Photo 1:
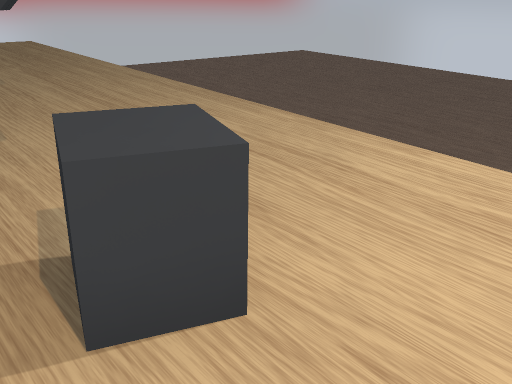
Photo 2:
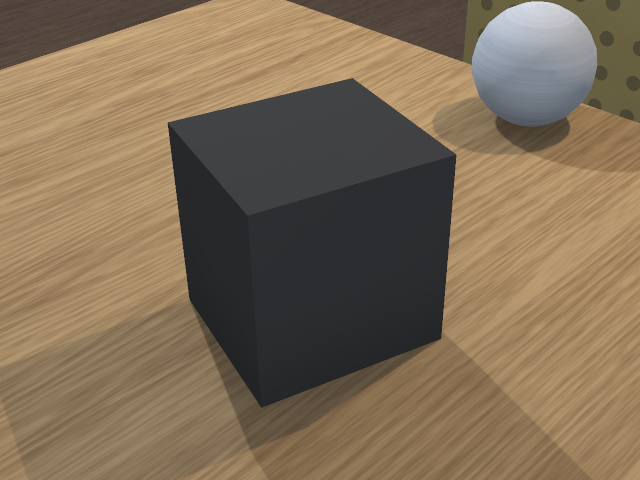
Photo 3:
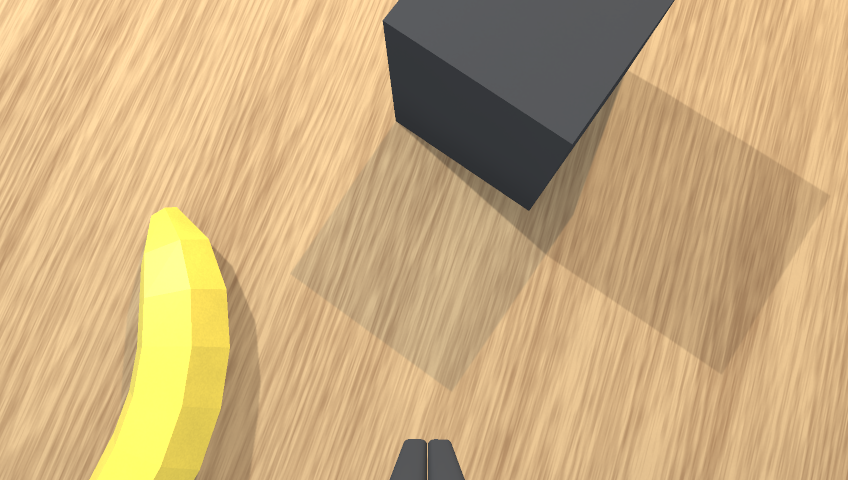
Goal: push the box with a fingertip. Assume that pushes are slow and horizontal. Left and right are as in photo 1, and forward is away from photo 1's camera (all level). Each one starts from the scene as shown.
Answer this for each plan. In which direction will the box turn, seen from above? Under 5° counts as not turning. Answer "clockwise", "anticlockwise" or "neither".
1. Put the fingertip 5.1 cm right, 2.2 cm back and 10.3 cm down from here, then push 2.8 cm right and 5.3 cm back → neither
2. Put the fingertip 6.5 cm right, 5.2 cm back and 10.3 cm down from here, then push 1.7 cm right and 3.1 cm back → neither
